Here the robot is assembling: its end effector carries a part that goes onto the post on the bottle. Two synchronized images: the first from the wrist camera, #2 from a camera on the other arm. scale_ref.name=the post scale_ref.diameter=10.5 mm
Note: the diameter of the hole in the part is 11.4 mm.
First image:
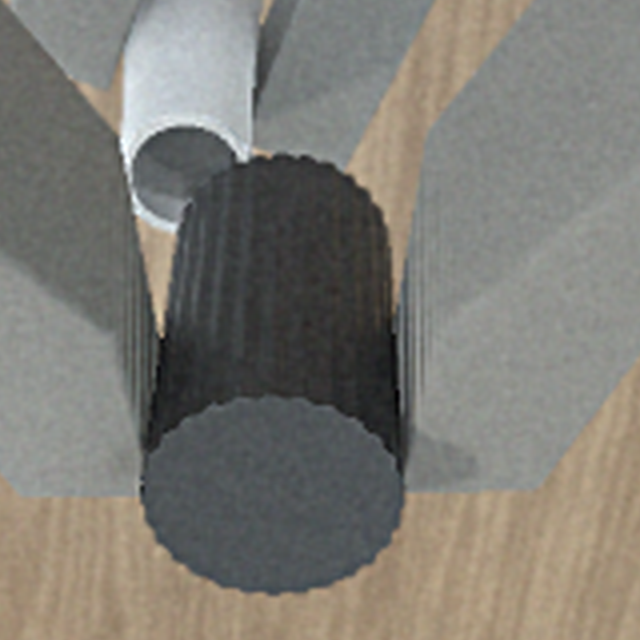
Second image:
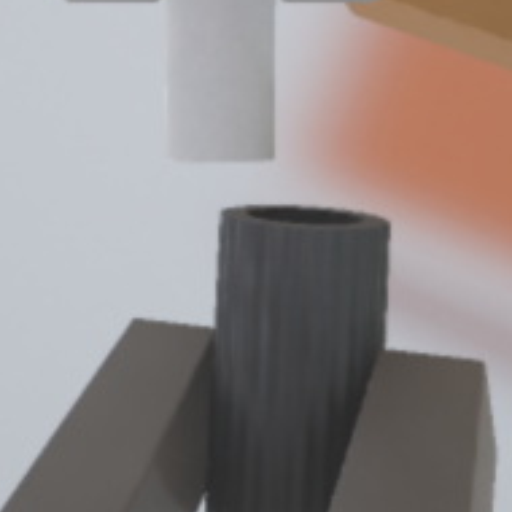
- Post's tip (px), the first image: (186, 176)
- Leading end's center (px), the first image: (283, 249)
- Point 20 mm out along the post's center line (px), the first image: (181, 320)
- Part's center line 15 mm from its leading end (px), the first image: (278, 363)
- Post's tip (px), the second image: (220, 160)
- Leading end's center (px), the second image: (304, 215)
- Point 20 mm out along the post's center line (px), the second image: (220, 372)
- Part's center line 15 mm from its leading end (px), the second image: (297, 374)
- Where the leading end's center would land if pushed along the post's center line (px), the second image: (304, 160)
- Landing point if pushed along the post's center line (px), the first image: (280, 214)

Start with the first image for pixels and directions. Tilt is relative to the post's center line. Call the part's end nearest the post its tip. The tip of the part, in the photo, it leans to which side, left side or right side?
right

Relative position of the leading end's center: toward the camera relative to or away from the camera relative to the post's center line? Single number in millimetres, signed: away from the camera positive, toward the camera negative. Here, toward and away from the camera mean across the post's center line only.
3.5

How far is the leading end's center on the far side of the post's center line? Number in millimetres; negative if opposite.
3.5

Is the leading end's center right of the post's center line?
Yes

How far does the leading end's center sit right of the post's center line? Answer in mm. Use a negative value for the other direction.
7.3

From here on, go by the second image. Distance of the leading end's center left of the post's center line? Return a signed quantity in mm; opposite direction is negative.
-8.1

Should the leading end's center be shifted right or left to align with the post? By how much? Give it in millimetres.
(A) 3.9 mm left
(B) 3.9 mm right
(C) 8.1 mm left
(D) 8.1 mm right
C

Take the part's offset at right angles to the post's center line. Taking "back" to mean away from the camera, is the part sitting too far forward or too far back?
too far back
